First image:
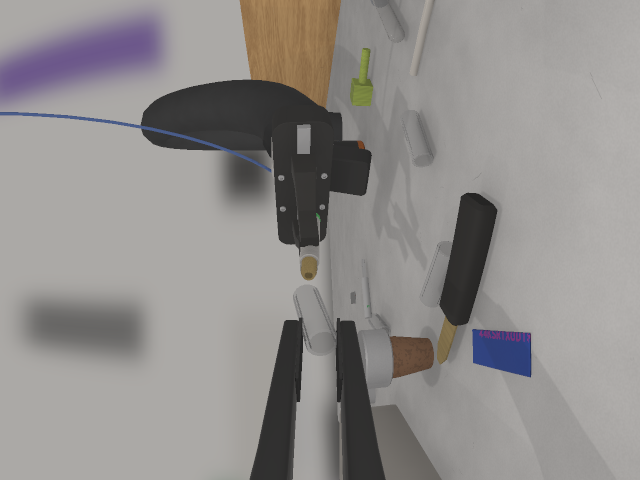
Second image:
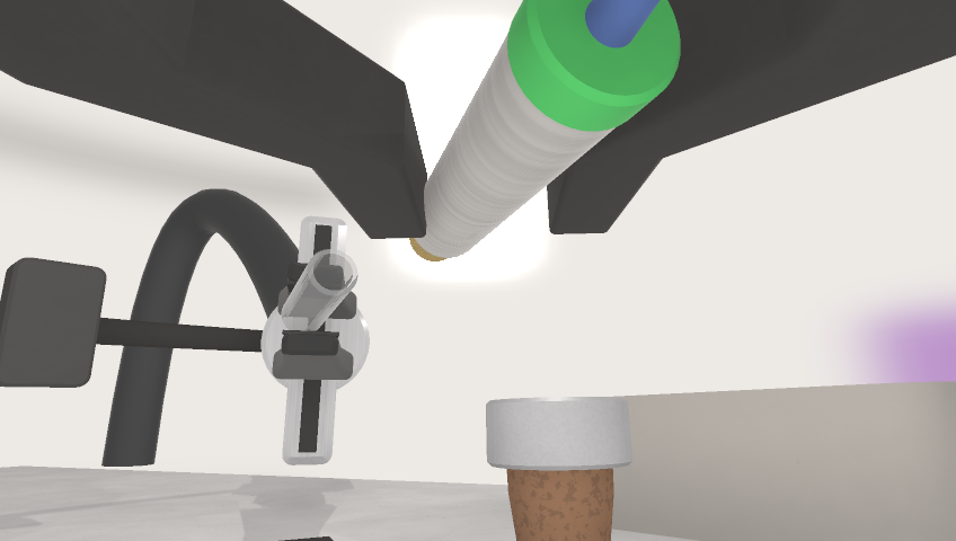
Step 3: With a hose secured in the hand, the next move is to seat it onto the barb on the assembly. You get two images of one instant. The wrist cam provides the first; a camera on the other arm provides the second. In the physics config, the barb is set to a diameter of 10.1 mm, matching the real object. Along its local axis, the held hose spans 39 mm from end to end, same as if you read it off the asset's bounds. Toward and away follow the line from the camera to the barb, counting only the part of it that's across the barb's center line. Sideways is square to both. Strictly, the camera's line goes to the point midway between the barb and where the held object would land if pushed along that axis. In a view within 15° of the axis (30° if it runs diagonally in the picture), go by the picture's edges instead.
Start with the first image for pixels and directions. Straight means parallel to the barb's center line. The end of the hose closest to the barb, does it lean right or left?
It leans left.

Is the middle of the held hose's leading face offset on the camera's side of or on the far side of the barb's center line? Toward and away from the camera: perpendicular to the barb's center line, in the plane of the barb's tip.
camera's side

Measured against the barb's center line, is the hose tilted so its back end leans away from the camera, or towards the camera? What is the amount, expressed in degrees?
13° towards

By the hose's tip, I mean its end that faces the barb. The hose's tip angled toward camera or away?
away
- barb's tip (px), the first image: (308, 275)
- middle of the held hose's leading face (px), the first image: (306, 296)
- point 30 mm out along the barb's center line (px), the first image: (306, 308)
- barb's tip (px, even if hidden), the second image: (431, 240)
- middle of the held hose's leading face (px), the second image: (333, 271)
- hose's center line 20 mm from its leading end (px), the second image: (316, 295)
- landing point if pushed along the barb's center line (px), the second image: (337, 234)
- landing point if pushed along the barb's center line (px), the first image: (308, 250)

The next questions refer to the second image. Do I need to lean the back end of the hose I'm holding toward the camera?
No.
